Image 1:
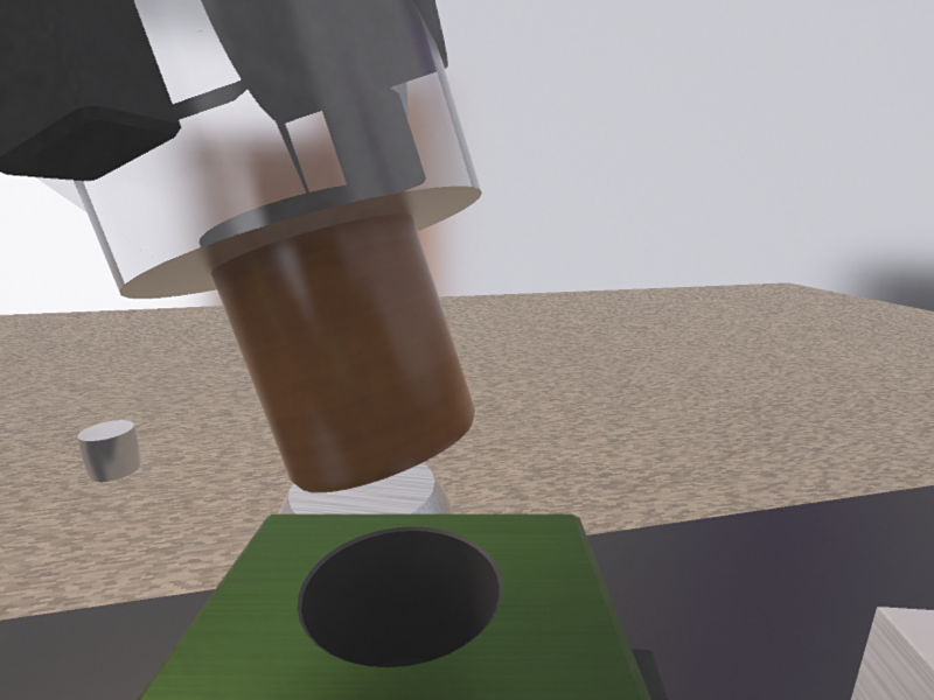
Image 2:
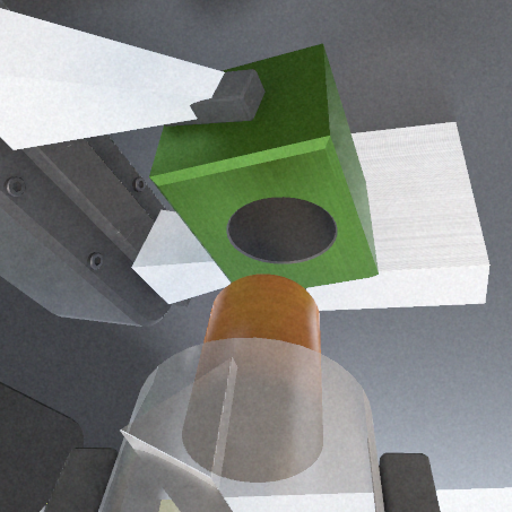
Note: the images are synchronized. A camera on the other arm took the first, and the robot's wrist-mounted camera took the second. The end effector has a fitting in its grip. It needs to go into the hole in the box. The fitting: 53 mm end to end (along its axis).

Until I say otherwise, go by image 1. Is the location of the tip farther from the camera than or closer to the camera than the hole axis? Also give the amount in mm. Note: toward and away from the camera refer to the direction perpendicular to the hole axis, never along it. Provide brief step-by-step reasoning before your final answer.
Image 1: tip at (387, 446), hole at (402, 583)
Image 2: tip at (266, 313), hole at (282, 233)
Let g be the gap along the axis, d the offset away from image 1's camera, and s the offset to the right in image 1
s ≈ -1.2 mm
In image 1 it looks 13.4 mm out along the axis: 0.79 g + 0.61 d + 0.01 s = 13.4
In image 2 it looks 15.2 mm out along the axis: 0.8 g - 0.28 d + 0.52 s = 15.2
Solving: g = 18.9 mm, d = -2.5 mm
Final answer: Closer, 2.5 mm
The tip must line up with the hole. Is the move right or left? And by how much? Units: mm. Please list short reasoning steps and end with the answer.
Tip at (387, 446), hole at (402, 583)
Gap along the axis ≈ 18.8 mm
Pushed straight in, it lands at (393, 598)
Its miss has a component of 10.1 px left
Scale that way ≈ 8.64 px/mm
Offset = 10.1 / 8.64 = 1.2 mm
Final answer: Right, 1.2 mm
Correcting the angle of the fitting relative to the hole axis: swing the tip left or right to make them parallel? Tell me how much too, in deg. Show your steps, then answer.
Tip at (387, 446)
30 mm back along its center line: (290, 168)
If it were straight, that would be at (376, 149)
The difference has a component of 91.1 px left
At about 10.65 px/mm, that's 91.1 / 10.65 = 8.6 mm
Its rear end leans asin(8.6 / 30) = 17° that way, so its tip points right
Final answer: Left, 17°
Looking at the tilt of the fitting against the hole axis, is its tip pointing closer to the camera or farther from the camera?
Closer
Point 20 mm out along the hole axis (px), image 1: (397, 426)
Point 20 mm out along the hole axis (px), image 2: (280, 319)
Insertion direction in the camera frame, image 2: [-0.01, -0.71, 0.70]
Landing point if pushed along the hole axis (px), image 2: (269, 233)
